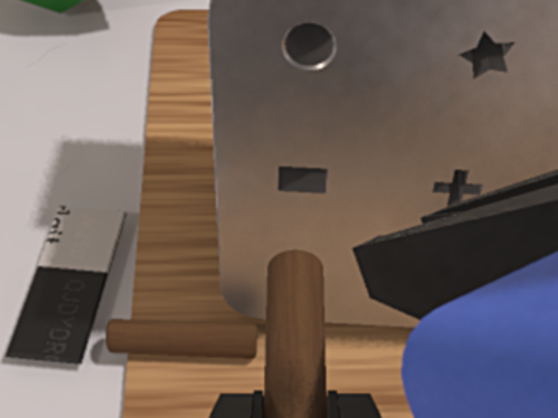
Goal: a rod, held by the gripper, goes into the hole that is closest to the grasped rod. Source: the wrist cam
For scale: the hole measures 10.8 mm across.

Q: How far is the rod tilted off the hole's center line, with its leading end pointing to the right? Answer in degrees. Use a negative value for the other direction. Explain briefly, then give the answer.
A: Leading end at [295, 266]
30 mm back along its center line: [295, 401]
If it were straight, that would be at [287, 403]
The difference has a component of 8.2 px to the right
At about 6.26 px/mm, that's 8.2 / 6.26 = 1.3 mm
Its tail end leans asin(1.3 / 30) = 2° that way, so its leading end points to the left
Answer: -2

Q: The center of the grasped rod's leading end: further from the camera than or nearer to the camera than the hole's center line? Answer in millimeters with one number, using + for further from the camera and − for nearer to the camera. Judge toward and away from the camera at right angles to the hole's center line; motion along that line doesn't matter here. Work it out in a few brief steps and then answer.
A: Leading end at [295, 266], hole at [309, 46]
Gap along the axis ≈ 62.8 mm
Pushed straight in, it lands at [307, 58]
Its miss has a component of 11.7 px further from the camera
Scale that way ≈ 3.97 px/mm
Offset = 11.7 / 3.97 = 2.9 mm
Answer: 2.9

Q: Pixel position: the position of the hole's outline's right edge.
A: [333, 48]

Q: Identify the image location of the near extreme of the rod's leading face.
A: [296, 249]

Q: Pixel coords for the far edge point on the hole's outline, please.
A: [307, 67]

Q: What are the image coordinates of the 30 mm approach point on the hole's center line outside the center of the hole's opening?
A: [303, 135]
